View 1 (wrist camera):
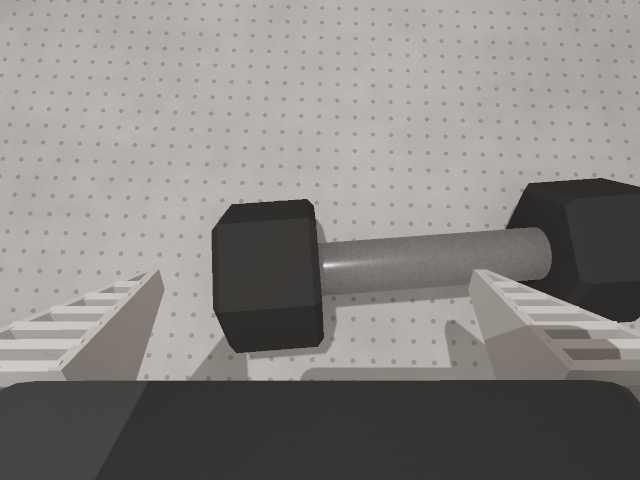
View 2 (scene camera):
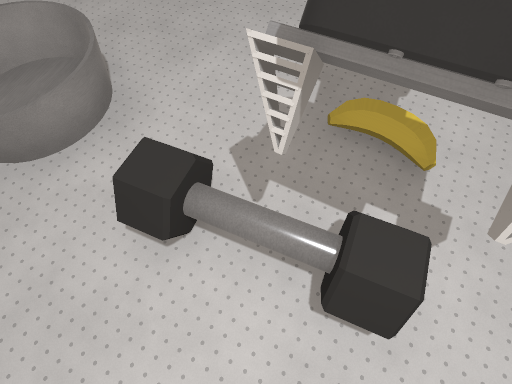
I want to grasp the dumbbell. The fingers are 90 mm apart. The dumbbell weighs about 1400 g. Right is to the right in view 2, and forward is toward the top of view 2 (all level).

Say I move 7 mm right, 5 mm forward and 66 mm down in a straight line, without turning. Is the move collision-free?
Yes
